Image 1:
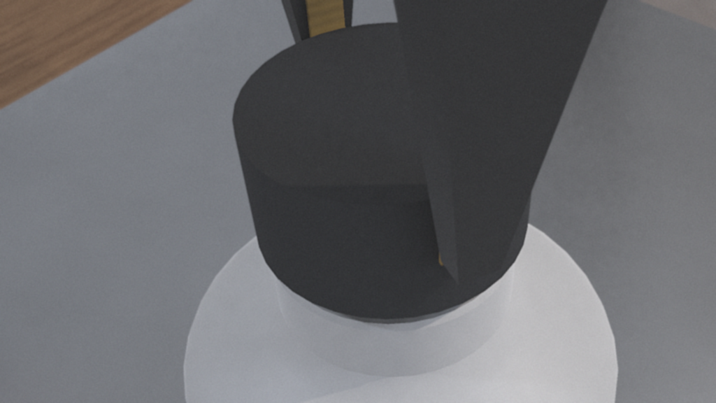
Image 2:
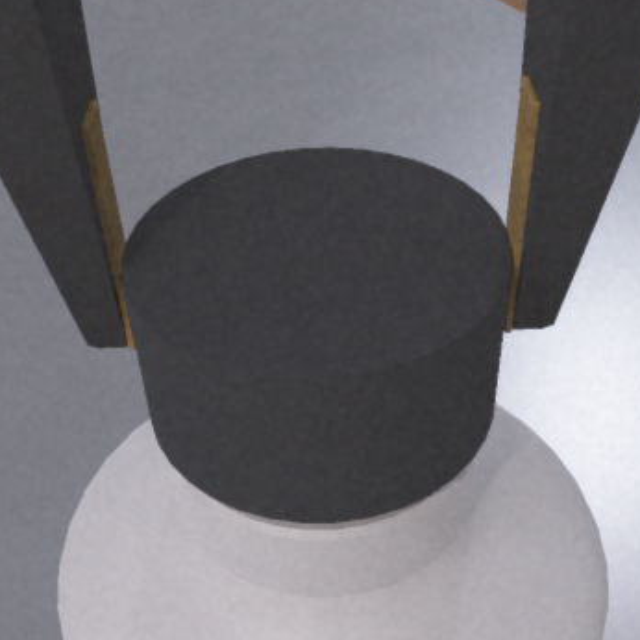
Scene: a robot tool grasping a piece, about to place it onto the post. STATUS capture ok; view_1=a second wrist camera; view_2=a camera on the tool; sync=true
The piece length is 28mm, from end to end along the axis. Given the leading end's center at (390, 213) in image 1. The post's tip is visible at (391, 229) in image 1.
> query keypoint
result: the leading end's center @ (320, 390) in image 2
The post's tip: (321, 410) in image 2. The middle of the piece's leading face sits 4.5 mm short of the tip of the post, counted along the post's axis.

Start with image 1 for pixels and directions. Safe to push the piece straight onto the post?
Yes. It's lined up and straight, so slide it straight on.
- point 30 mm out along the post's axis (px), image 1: (385, 111)
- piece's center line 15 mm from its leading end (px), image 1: (387, 156)
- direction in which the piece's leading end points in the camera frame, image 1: [0.07, 0.73, 0.68]
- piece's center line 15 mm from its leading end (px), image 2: (317, 317)
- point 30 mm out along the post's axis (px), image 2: (315, 260)
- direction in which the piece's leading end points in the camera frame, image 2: [0.06, 0.73, 0.68]
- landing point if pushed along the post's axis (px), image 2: (321, 410)
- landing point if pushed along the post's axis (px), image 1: (391, 229)
